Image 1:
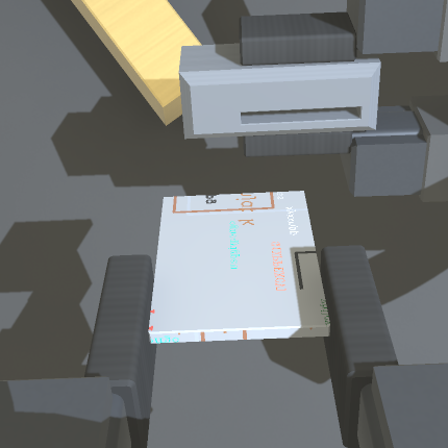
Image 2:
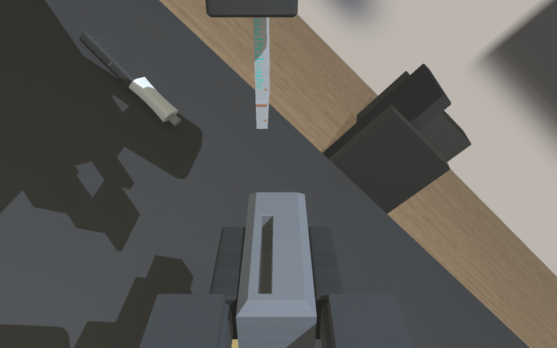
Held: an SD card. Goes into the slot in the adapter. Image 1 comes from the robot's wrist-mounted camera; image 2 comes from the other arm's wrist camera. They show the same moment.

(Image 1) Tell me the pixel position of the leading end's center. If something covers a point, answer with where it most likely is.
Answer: (233, 198)
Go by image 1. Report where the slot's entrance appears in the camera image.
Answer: (300, 115)
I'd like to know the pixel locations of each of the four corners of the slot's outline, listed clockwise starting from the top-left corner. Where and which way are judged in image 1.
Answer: (240, 112), (360, 107), (360, 118), (241, 124)
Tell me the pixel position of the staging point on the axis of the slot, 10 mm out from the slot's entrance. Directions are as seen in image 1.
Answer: (306, 139)
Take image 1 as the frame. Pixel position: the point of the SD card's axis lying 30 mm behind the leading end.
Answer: (238, 324)
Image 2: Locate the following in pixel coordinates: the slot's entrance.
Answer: (265, 249)
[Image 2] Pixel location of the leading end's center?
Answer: (264, 105)
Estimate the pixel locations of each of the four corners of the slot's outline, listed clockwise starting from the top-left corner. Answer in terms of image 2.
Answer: (261, 215), (272, 215), (271, 292), (257, 292)
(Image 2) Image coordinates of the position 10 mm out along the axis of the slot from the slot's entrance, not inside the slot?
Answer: (265, 214)
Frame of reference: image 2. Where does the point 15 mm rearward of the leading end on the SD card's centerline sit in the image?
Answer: (262, 33)
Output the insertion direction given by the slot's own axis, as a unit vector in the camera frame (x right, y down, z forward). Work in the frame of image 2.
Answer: [0.00, 0.85, 0.53]
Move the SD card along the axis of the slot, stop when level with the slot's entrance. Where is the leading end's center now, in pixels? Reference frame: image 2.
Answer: (266, 209)
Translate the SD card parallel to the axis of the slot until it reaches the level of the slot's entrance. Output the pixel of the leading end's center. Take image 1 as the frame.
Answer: (230, 120)
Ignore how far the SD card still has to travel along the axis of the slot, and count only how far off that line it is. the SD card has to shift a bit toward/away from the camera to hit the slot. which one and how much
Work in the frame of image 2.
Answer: toward, 14.4 mm
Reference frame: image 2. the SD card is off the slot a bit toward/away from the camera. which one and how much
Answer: away, 14.4 mm
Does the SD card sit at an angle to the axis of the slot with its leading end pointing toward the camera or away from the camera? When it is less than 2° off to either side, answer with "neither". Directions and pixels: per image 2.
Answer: neither
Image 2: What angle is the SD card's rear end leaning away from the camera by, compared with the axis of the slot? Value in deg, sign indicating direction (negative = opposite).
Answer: 0
